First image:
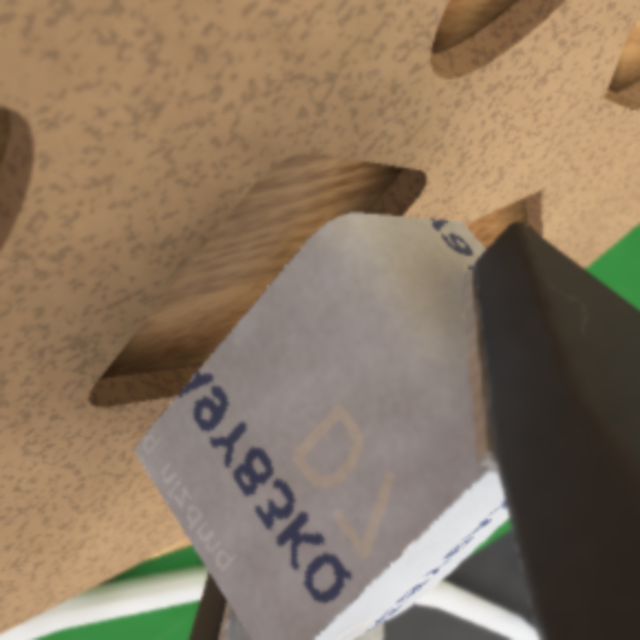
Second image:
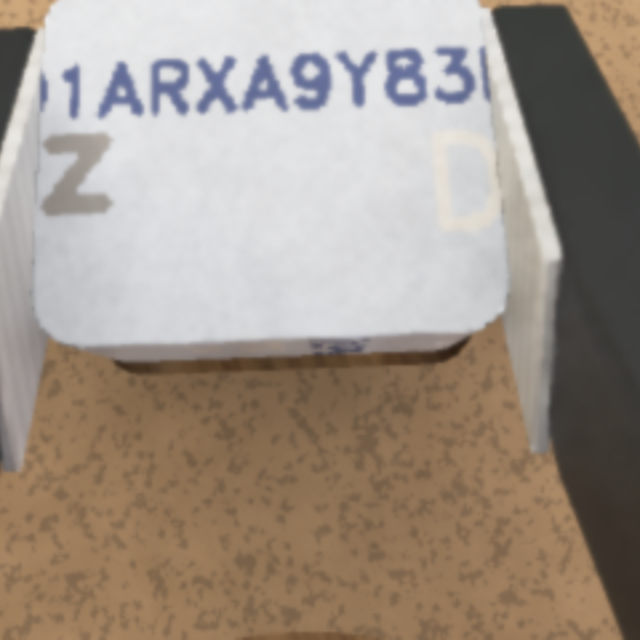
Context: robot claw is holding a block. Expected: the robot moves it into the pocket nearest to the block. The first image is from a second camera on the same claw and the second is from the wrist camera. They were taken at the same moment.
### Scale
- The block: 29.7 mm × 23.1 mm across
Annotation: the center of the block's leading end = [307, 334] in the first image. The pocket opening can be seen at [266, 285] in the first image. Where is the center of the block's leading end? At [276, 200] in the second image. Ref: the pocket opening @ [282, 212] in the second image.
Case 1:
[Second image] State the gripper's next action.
It's lined up and straight, so slide it straight in.
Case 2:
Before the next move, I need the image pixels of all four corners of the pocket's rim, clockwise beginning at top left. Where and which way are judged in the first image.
[282, 147], [440, 173], [255, 383], [72, 412]
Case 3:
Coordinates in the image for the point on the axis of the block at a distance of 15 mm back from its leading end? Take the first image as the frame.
[407, 469]
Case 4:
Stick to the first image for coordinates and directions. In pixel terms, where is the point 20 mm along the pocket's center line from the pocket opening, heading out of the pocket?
[396, 460]
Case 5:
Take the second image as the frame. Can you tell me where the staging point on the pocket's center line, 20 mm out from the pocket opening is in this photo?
[274, 170]
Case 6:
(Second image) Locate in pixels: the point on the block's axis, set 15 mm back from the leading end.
[269, 166]
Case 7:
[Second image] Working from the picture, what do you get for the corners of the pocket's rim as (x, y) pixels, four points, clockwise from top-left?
[103, 78], [451, 63], [480, 362], [97, 376]
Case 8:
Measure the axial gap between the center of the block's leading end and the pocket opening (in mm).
6.2 mm
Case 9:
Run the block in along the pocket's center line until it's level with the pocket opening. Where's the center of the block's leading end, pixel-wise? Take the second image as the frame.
[279, 212]
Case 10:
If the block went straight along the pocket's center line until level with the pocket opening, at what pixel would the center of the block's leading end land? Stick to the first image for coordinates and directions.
[269, 283]
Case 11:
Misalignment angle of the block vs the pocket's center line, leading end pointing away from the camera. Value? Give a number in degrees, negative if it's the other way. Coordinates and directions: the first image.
0
